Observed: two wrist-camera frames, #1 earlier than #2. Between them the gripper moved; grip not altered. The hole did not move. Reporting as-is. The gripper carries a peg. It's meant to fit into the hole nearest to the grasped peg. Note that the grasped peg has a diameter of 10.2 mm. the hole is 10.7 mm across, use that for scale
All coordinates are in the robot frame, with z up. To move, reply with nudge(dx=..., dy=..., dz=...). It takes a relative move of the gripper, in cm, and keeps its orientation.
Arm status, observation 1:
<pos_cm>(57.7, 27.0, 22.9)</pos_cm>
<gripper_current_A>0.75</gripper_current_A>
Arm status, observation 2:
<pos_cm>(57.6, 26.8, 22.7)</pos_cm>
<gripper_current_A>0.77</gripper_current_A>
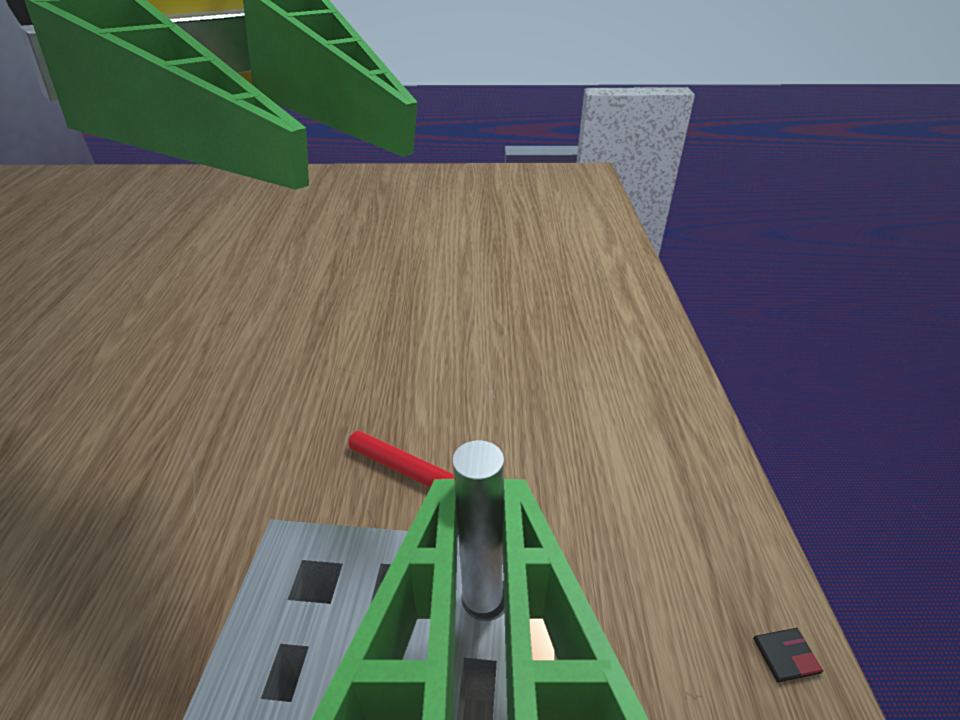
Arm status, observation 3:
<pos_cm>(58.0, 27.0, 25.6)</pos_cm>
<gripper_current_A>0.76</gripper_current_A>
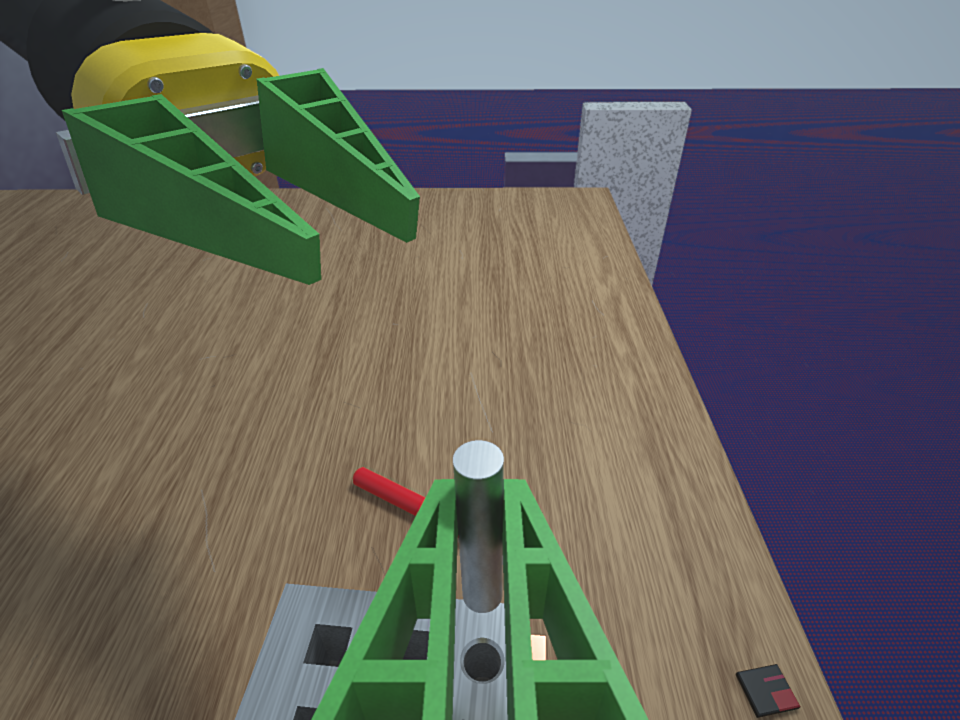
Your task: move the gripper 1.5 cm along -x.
nudge(dx=-1.5, dy=0.0, dz=0.0)
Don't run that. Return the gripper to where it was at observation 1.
nudge(dx=-0.3, dy=0.0, dz=-2.7)
